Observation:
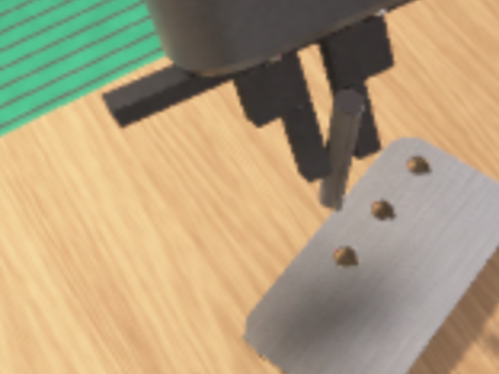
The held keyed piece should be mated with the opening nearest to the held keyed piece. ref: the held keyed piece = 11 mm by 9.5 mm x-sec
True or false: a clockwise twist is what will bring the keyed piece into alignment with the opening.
False
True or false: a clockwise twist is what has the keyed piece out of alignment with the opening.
True
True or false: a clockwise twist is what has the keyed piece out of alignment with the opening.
True
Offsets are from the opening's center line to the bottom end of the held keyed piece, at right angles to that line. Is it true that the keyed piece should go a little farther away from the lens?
Yes
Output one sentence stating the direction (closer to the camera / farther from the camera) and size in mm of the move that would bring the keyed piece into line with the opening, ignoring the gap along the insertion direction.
Move it 3.3 mm farther from the camera.
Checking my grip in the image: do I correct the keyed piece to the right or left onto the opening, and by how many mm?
Right, 5.8 mm
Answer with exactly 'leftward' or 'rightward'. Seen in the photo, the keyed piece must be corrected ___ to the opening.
rightward
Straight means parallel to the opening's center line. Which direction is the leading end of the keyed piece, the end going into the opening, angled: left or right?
left
